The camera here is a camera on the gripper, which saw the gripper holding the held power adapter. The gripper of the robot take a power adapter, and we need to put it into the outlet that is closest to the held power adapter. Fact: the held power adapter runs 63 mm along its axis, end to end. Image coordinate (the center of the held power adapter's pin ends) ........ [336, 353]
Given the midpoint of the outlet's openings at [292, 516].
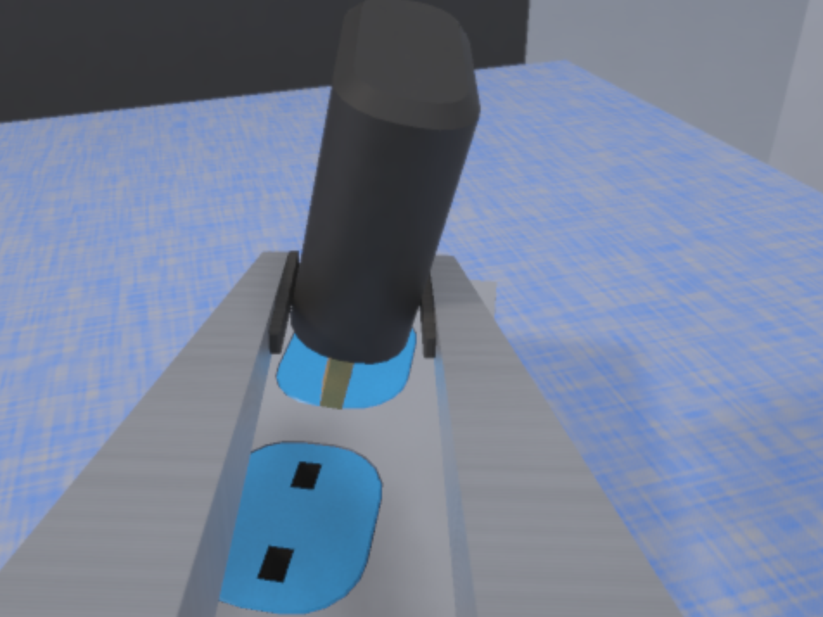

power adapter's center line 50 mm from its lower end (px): [391, 124]
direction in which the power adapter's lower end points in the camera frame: [-0.18, 0.77, 0.61]
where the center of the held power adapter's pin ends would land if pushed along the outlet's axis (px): [343, 466]

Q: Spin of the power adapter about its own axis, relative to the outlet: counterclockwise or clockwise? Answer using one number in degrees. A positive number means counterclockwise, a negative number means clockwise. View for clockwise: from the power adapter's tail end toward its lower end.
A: +9.0

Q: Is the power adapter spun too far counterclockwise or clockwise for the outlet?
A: Counterclockwise

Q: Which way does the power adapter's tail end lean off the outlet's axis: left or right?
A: right

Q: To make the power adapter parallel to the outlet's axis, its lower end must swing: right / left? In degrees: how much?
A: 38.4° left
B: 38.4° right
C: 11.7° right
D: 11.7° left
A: C

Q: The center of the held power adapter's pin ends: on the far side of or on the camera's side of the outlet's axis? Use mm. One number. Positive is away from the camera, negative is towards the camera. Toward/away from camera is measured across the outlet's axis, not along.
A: +12

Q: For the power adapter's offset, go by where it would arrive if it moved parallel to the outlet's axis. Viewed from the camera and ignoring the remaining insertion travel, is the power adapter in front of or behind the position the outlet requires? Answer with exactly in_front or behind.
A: behind

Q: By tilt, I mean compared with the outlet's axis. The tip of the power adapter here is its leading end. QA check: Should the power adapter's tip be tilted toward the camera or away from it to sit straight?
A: The tip should be tilted 10.0° toward the camera.

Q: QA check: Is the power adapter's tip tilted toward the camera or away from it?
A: The tip is tilted 10.0° away from the camera.

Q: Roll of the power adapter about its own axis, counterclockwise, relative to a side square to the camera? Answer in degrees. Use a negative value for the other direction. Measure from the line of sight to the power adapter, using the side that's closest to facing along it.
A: +5.4
